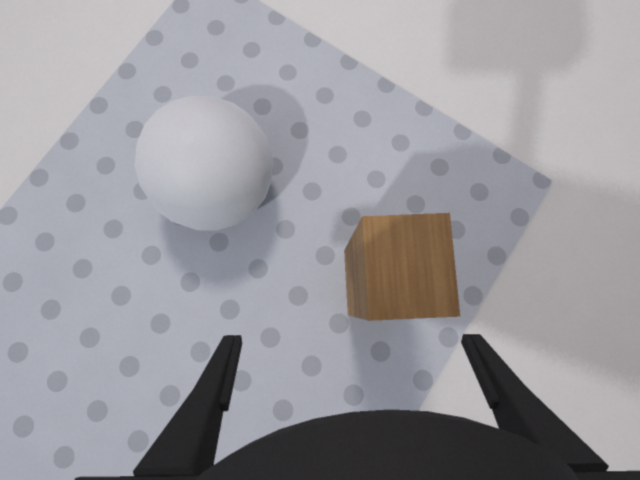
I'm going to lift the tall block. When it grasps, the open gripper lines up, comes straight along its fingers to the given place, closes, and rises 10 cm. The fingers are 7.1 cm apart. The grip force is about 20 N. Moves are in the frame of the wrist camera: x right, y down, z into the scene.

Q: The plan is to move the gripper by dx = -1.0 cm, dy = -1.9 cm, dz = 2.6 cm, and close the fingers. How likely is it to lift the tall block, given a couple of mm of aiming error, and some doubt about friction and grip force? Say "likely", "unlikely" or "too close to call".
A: unlikely
